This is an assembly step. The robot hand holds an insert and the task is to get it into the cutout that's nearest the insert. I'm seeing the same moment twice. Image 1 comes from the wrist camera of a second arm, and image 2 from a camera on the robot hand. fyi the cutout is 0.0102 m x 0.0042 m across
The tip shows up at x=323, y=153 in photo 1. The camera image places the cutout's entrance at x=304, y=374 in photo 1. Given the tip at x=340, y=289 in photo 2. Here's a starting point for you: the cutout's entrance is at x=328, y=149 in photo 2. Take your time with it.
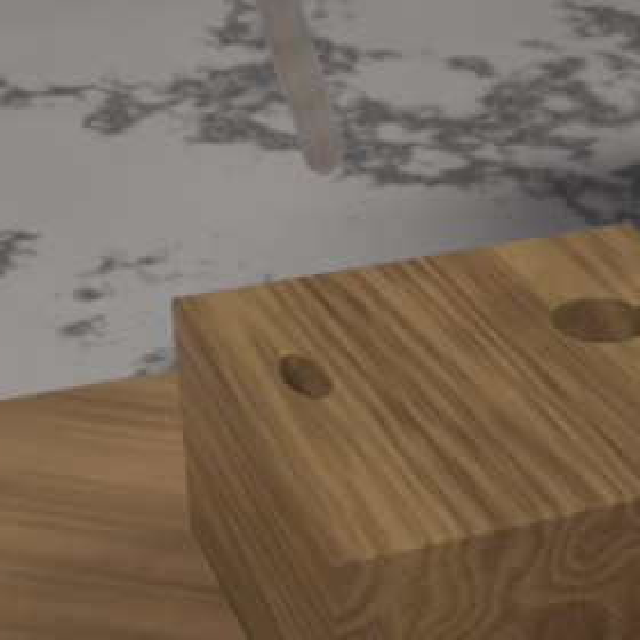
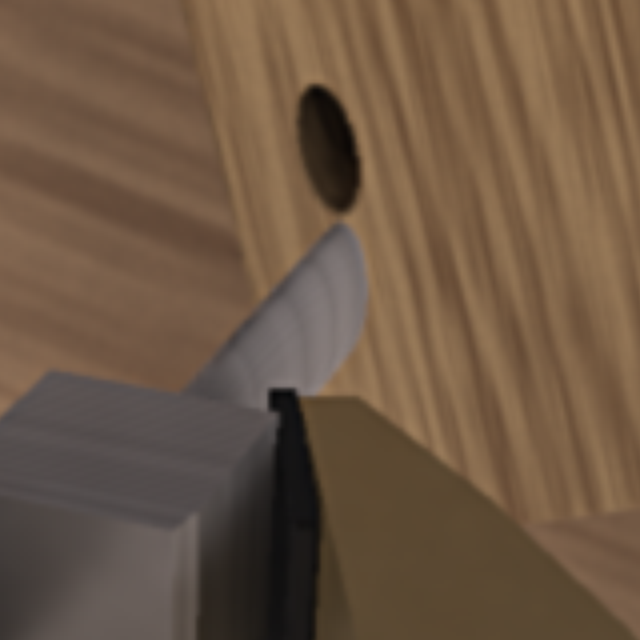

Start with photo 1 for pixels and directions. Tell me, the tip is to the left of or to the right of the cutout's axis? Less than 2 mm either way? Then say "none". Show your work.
Tip at x=323, y=153, cutout at x=304, y=374
Gap along the axis ≈ 24.2 mm
Pushed straight in, it lands at x=329, y=378
Its miss has a component of 25.3 px right
Scale that way ≈ 9.7 px/mm
Offset = 25.3 / 9.7 = 2.6 mm
Answer: right

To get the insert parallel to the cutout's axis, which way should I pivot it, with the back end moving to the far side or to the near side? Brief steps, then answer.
If it were straight, the insert would be seen about 68° from end-on
It's seen about 66° from end-on
Its back end leans 68 - 66 = 2° to the near side, so its tip points to the far side
Answer: far side

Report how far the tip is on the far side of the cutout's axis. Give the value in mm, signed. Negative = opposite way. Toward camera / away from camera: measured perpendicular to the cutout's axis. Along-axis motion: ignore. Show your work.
Photo 1: tip at x=323, y=153, cutout at x=304, y=374
Photo 2: tip at x=340, y=289, cutout at x=328, y=149
Let g be the gap along the axis, d the offset away from photo 1's camera, and s the offset to the right in photo 1
s ≈ 2.6 mm
In photo 1 it looks 20.7 mm out along the axis: 0.87 g + 0.48 d = 20.7
In photo 2 it looks 8.9 mm out along the axis: 0.34 g - 0.94 d - 0.09 s = 8.9
Solving: g = 24.3 mm, d = -0.9 mm
Answer: -0.9

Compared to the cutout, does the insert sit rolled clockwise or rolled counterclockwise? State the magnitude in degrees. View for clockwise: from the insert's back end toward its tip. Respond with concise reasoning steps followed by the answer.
Across its tip, its midline runs from x=304, y=159 to x=343, y=147
Matched to the cutout, that would run from x=305, y=160 to x=342, y=145
So it's rolled about 14° clockwise
Answer: clockwise, 14 deg

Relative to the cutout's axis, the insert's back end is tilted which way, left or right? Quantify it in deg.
left, 14 deg
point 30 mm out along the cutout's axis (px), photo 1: x=294, y=89
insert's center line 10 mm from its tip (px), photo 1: x=293, y=53
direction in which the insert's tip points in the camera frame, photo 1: [0.24, 0.75, 0.62]
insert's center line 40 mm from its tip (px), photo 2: x=107, y=562
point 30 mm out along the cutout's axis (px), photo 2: x=295, y=304
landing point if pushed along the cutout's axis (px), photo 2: x=362, y=166

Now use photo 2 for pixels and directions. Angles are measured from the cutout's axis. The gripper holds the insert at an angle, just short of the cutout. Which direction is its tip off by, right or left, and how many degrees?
Right, 14 degrees

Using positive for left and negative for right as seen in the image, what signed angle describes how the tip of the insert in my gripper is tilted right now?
-14°
